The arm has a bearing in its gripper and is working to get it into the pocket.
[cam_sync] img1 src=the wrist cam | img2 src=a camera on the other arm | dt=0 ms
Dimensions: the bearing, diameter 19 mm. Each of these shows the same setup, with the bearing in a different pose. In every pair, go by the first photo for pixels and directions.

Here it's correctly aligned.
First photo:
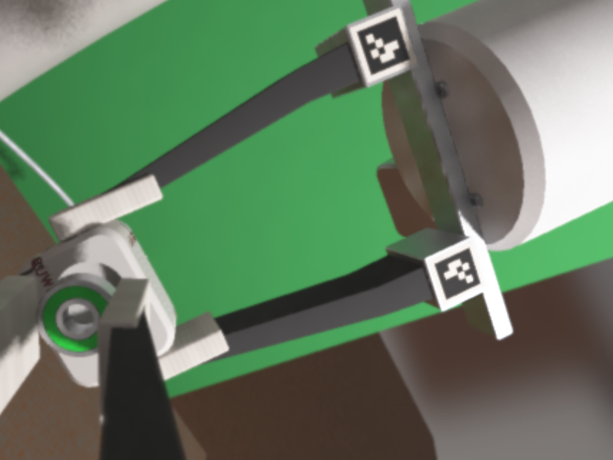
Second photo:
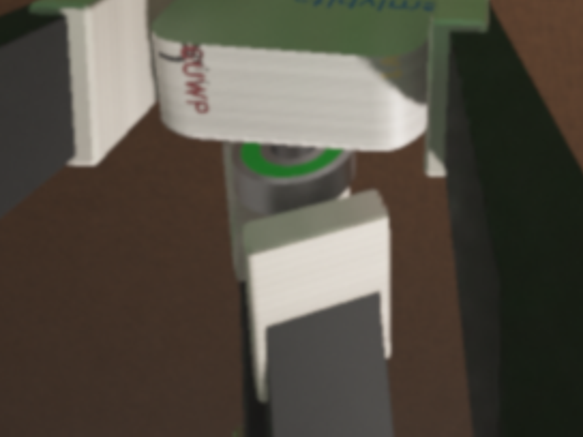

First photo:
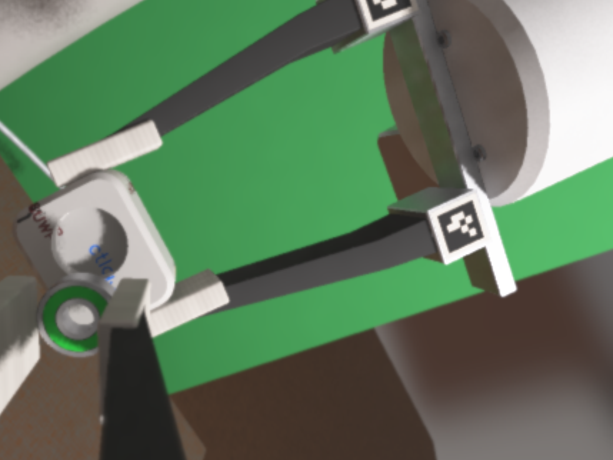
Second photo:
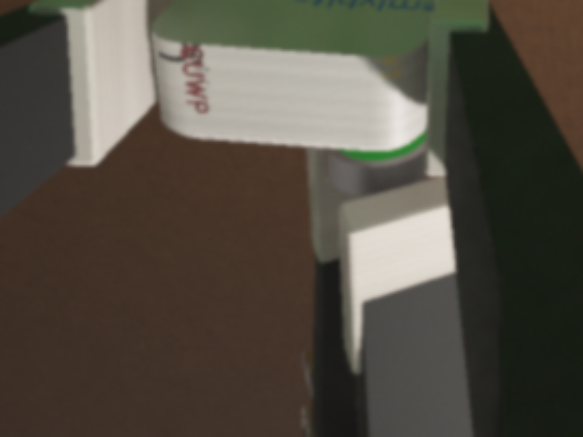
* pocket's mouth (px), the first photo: [89, 244]
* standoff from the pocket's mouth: 10.7 mm
